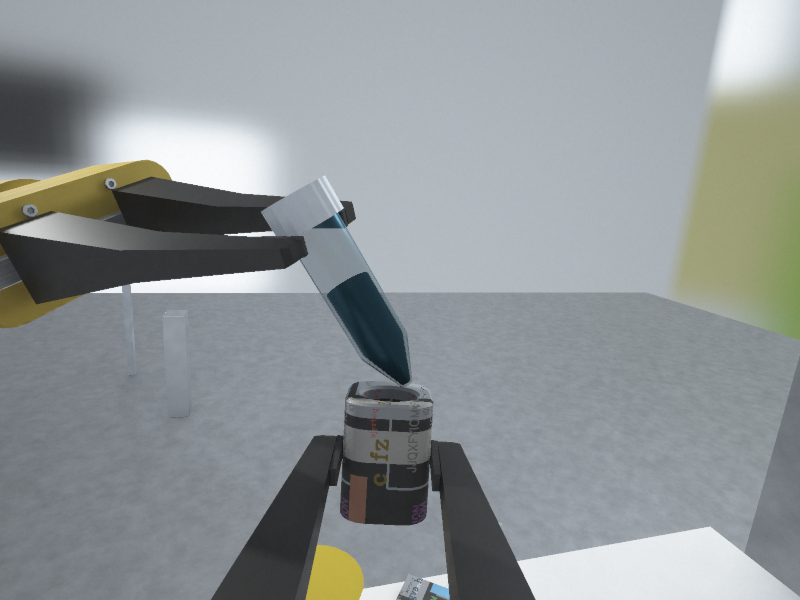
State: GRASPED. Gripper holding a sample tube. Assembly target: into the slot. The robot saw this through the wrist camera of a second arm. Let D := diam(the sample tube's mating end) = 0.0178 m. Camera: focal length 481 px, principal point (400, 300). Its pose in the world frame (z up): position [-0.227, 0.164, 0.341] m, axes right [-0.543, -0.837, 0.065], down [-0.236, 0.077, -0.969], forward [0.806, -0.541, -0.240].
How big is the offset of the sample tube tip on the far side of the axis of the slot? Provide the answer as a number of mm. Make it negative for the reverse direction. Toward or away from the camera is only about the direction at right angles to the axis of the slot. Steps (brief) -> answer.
Leading end at (406, 383), slot at (389, 393)
Gap along the axis ≈ 2.5 mm
Pushed straight in, it lands at (406, 390)
Its miss has a component of 3.5 px farther from the camera
Scale that way ≈ 0.77 px/mm
Offset = 3.5 / 0.77 = 4.5 mm
So: 4.5

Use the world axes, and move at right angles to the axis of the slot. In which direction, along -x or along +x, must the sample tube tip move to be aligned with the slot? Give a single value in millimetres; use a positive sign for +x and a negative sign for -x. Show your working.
Move right ≈ -5.5 mm, along [-0.56, -0.83, 0.01]
Move farther from the camera ≈ -4.5 mm, along [0.81, -0.55, -0.17]
x: -5.5 × -0.56 + -4.5 × 0.81 = -0.6 mm
So: -0.6

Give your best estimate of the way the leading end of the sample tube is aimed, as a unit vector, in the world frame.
[-0.24, -0.48, -0.84]

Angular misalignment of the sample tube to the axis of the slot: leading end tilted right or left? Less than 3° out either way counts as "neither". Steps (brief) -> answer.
Leading end at (406, 383)
50 mm back along its center line: (331, 257)
If it were straight, that would be at (415, 235)
The difference has a component of 80.6 px left
At about 3.09 px/mm, that's 80.6 / 3.09 = 26.1 mm
Its rear end leans asin(26.1 / 50) = 31° that way, so its leading end points right
So: right

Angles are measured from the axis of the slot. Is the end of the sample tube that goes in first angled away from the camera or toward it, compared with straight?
away

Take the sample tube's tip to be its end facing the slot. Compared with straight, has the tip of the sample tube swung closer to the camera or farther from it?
farther

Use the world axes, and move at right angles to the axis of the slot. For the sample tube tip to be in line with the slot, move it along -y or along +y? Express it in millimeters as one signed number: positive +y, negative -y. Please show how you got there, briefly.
Move right ≈ -5.5 mm, along [-0.56, -0.83, 0.01]
Move farther from the camera ≈ -4.5 mm, along [0.81, -0.55, -0.17]
y: -5.5 × -0.83 + -4.5 × -0.55 = 7.0 mm
So: 7.0

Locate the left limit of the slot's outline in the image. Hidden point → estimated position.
(362, 391)

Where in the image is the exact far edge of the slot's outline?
(390, 386)

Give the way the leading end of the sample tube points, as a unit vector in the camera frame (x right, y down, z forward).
[0.48, 0.84, 0.26]

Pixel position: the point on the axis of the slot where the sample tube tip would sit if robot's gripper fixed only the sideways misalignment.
(390, 385)
